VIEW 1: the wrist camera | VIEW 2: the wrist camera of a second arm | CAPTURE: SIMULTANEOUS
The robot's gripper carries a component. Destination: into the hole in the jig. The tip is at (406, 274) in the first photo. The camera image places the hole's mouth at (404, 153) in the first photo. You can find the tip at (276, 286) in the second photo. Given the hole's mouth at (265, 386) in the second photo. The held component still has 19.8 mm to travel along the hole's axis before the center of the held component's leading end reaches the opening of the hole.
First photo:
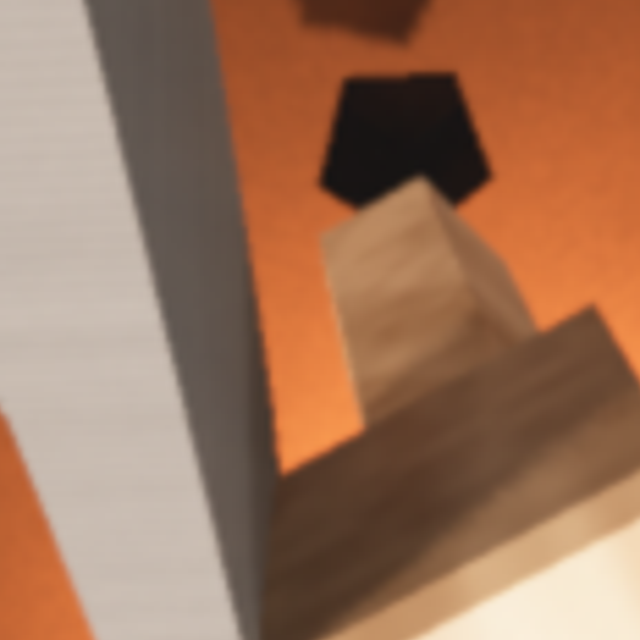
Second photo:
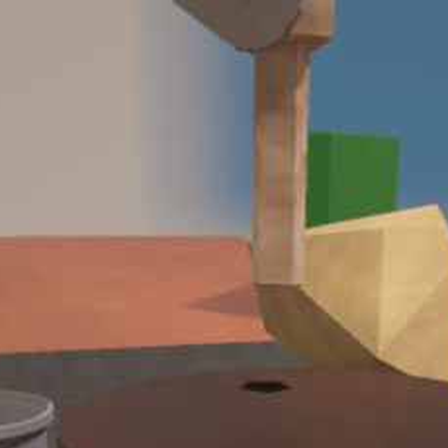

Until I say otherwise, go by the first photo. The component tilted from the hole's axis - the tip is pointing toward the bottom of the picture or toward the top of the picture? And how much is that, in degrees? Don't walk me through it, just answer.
1° down
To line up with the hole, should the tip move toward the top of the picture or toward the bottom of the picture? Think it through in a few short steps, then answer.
Tip at (406, 274), hole at (404, 153)
Gap along the axis ≈ 19.8 mm
Pushed straight in, it lands at (405, 184)
Its miss has a component of 31.8 px toward the bottom of the picture
Scale that way ≈ 16.5 px/mm
Offset = 31.8 / 16.5 = 1.9 mm
Answer: Up
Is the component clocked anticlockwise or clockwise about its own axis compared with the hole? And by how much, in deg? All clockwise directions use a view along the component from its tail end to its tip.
25° anticlockwise
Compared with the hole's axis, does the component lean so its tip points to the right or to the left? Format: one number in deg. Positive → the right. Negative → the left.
-5
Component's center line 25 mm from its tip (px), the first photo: (457, 417)
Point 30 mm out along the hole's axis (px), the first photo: (405, 292)
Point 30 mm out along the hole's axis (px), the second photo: (267, 231)
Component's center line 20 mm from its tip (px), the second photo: (278, 176)
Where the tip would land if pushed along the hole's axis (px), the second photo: (275, 387)
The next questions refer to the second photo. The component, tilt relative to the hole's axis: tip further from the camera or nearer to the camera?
Nearer
